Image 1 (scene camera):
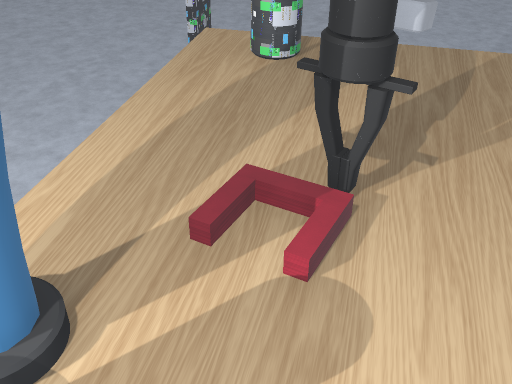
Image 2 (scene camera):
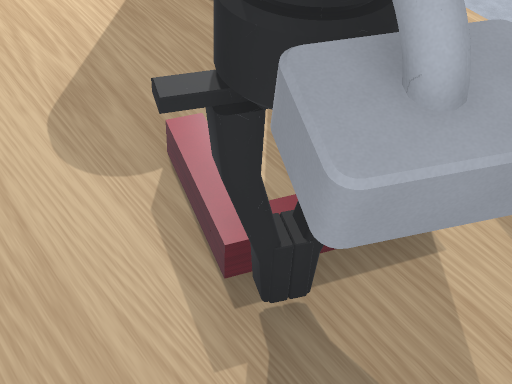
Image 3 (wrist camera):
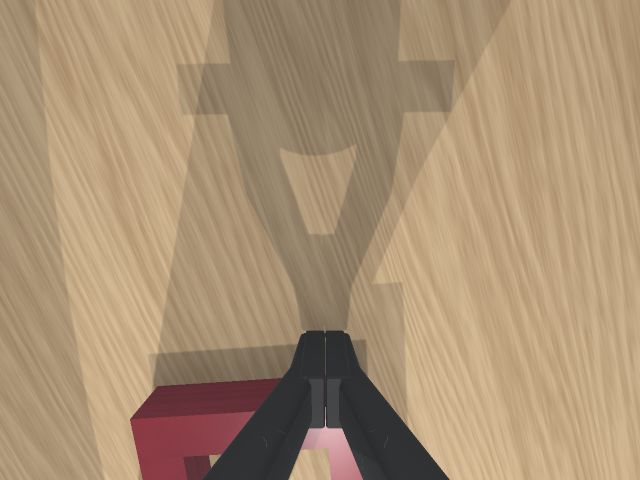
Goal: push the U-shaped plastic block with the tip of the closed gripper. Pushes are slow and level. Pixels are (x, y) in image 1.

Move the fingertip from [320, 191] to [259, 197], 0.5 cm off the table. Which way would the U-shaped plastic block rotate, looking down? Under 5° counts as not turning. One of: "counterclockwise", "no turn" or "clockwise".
counterclockwise
